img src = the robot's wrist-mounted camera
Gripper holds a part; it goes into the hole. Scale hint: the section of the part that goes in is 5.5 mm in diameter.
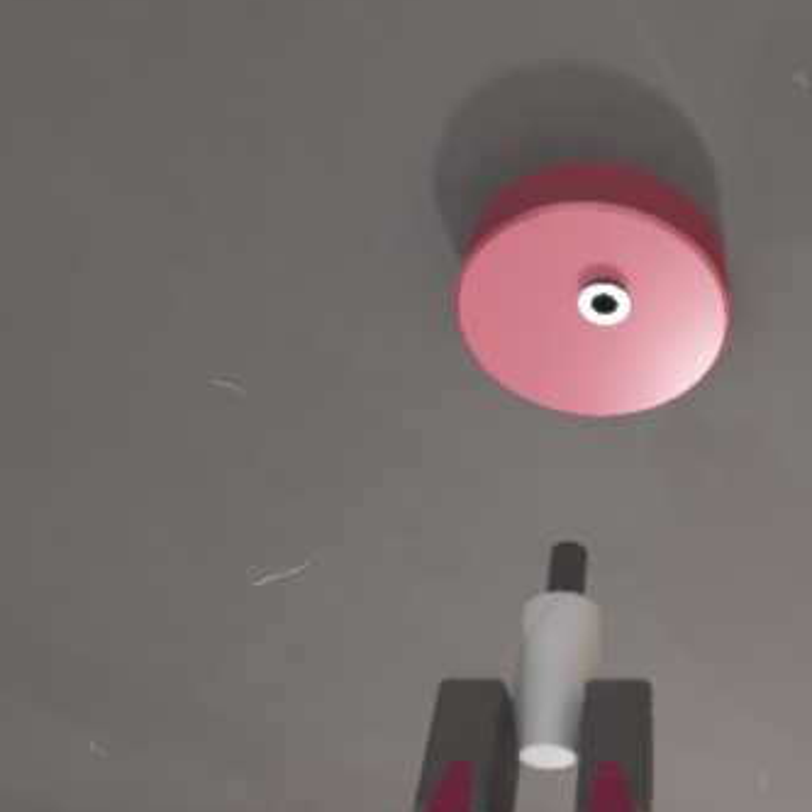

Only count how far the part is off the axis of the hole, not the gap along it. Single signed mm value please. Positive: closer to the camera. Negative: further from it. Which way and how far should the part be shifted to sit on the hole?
2.1

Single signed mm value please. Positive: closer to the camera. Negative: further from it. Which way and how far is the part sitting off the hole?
-2.1
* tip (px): (570, 548)
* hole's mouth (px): (604, 304)
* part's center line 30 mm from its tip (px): (548, 746)
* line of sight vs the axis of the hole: 39 degrees

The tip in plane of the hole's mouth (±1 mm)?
no
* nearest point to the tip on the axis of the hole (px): (581, 541)
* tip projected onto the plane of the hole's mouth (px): (595, 311)
